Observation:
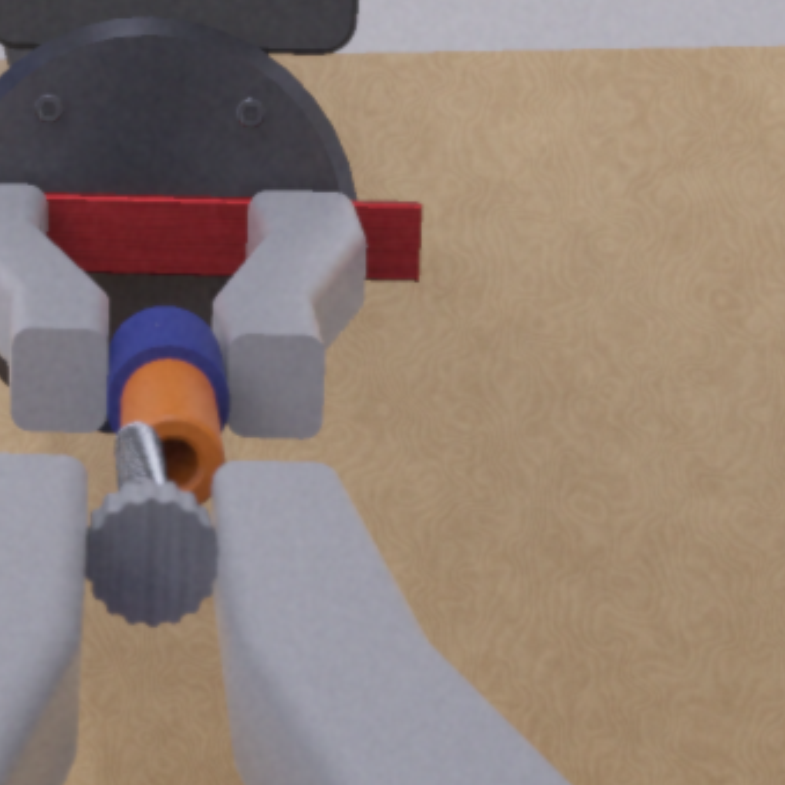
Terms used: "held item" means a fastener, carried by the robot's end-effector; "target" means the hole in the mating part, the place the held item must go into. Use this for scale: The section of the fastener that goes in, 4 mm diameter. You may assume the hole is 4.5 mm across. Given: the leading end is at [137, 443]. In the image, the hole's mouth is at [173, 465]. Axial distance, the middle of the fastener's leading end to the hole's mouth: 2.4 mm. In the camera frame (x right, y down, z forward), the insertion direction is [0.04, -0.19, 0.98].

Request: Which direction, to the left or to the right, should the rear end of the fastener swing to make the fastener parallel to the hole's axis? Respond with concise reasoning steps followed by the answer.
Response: Leading end at [137, 443]
20 mm back along its center line: [148, 533]
If it were straight, that would be at [140, 539]
The difference has a component of 8.9 px to the right
At about 13.68 px/mm, that's 8.9 / 13.68 = 0.7 mm
Its rear end leans asin(0.7 / 20) = 2° that way, so its leading end points to the left
Answer: left
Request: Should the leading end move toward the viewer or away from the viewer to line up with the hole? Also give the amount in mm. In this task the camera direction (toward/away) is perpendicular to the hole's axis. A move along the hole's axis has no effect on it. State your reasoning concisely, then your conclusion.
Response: Leading end at [137, 443], hole at [173, 465]
Gap along the axis ≈ 2.4 mm
Pushed straight in, it lands at [137, 434]
Its miss has a component of 32.9 px toward the viewer
Scale that way ≈ 10.93 px/mm
Offset = 32.9 / 10.93 = 3.0 mm
Answer: 3.0 mm away
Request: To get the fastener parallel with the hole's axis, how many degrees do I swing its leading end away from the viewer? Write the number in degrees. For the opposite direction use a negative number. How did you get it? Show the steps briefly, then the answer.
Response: If it were straight, the fastener would be seen about 20° from end-on
It's seen about 19° from end-on
Its rear end leans 20 - 19 = 1° toward the viewer, so its leading end points away from the viewer
Answer: -1
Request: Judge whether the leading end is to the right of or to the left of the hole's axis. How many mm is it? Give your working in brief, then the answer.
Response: Leading end at [137, 443], hole at [173, 465]
Gap along the axis ≈ 2.4 mm
Pushed straight in, it lands at [137, 434]
Its miss has a component of 34.7 px to the left
Scale that way ≈ 11.52 px/mm
Offset = 34.7 / 11.52 = 3.0 mm
Answer: 3.0 mm left
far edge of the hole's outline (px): [175, 489]
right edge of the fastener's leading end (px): [159, 442]
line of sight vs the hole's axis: 21°
